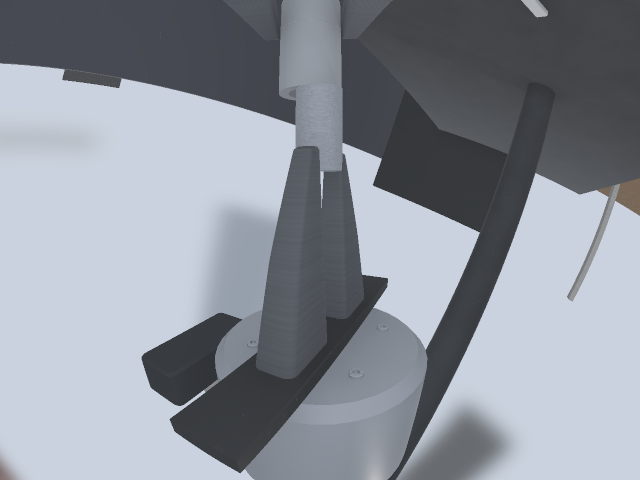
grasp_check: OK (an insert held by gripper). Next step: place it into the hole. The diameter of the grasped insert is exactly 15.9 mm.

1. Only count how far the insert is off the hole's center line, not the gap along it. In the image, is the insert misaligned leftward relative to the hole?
No
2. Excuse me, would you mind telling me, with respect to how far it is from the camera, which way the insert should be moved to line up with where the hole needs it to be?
Farther from the camera
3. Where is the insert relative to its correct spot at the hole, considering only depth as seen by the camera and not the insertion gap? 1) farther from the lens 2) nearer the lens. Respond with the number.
2
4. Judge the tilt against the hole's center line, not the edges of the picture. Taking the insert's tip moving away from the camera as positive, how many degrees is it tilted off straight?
-2.6°
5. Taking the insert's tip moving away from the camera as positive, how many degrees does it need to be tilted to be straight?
2.6°
